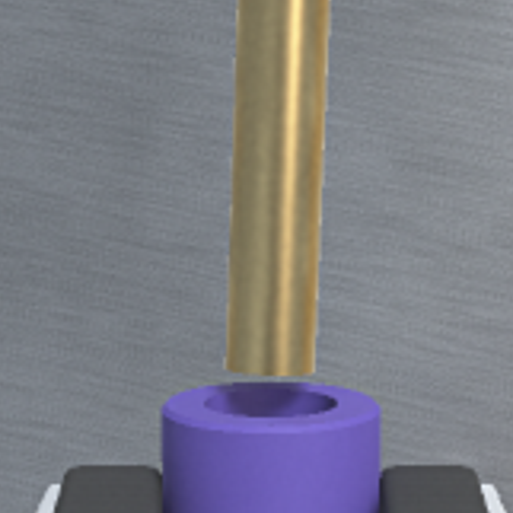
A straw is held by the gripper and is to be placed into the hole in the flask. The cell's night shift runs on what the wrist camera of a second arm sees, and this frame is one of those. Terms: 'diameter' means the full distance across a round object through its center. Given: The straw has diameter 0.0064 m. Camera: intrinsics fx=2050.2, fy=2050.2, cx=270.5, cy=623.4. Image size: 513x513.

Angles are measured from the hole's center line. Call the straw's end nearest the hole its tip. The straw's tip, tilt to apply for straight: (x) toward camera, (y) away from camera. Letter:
y

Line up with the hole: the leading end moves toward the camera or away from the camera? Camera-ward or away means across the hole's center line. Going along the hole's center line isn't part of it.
toward

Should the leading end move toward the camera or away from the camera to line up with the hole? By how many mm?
toward, 3 mm
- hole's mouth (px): [270, 402]
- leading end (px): [269, 370]
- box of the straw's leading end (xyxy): [225, 364, 314, 375]
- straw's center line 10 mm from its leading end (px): [275, 226]
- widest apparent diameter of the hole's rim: 134 px
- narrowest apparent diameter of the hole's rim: 29 px
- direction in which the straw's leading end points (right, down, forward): [-0.04, 0.97, 0.24]
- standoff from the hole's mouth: 2 mm
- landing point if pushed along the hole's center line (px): [269, 393]
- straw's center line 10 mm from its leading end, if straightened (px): [269, 227]
